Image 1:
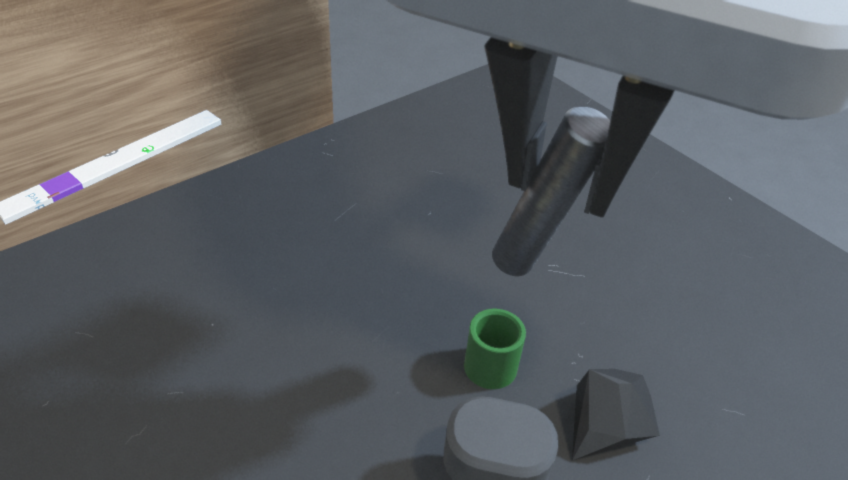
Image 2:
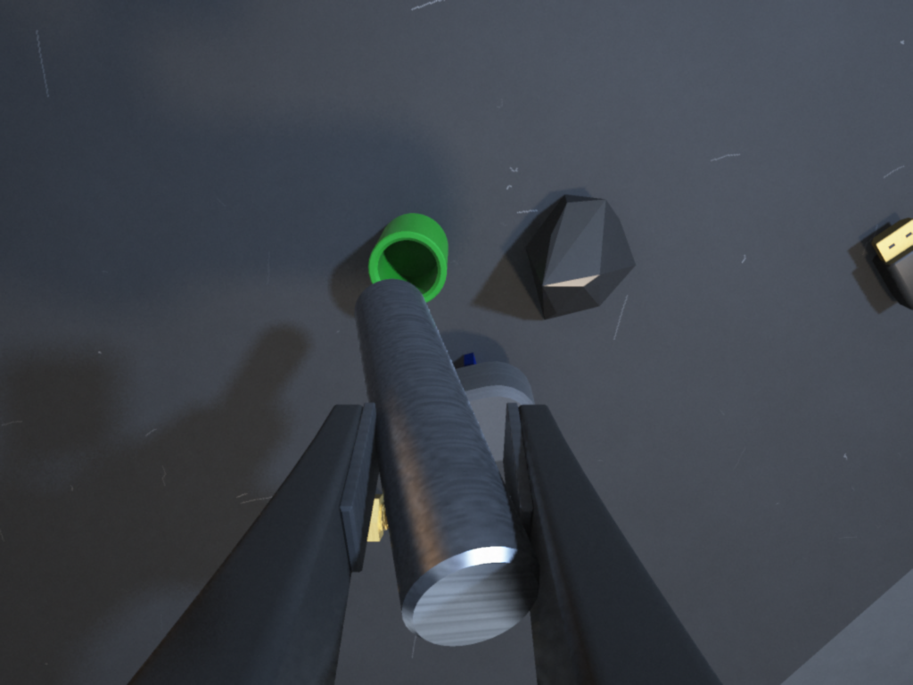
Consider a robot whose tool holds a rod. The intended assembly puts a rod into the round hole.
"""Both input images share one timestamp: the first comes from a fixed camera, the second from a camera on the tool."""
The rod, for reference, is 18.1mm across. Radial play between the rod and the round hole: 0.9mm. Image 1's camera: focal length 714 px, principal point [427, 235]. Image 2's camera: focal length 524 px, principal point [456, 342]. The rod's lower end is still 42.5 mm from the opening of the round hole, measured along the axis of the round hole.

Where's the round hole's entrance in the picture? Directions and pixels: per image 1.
[497, 329]
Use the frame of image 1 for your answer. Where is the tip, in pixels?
[511, 259]
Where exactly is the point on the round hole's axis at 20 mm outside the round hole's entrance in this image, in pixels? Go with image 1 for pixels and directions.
[503, 300]
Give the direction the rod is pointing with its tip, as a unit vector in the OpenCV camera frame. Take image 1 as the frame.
[-0.23, 0.57, 0.79]
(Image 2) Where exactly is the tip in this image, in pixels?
[390, 310]
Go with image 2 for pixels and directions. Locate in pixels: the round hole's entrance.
[407, 270]
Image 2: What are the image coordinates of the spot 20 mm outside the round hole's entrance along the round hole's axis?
[401, 291]
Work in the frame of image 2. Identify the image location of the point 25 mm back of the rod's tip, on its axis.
[405, 362]
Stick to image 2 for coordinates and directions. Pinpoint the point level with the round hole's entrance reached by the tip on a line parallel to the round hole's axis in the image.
[405, 261]
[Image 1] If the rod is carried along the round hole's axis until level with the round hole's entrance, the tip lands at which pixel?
[499, 324]
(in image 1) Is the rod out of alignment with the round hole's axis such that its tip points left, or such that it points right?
left
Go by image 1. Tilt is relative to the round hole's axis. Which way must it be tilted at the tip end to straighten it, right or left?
right
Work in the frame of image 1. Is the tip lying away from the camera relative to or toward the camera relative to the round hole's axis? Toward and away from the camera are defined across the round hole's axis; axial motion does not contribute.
away
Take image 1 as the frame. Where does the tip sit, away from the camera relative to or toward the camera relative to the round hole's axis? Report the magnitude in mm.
3.0 mm away
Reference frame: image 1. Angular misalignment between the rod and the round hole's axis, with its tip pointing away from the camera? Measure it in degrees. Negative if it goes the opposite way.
+9
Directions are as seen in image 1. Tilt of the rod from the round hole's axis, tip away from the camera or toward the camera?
away
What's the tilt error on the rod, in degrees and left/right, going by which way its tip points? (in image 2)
15° left
